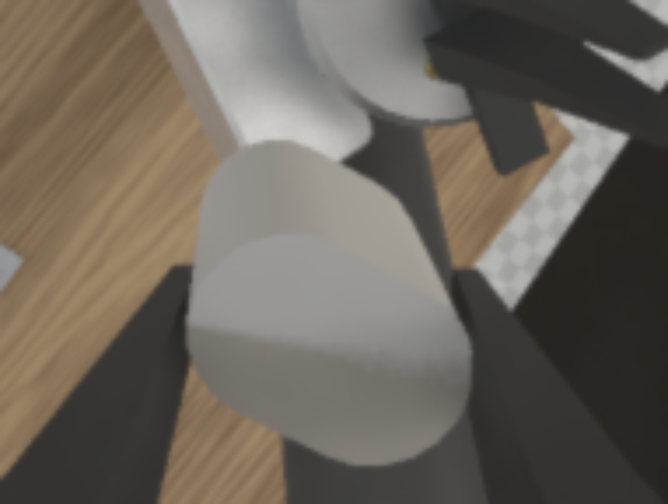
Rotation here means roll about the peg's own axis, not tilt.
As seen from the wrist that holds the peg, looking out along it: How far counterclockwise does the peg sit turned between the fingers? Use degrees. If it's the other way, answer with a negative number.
-30
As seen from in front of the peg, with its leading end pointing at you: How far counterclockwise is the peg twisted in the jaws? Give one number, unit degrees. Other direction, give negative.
30
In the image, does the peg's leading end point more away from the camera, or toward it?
Away
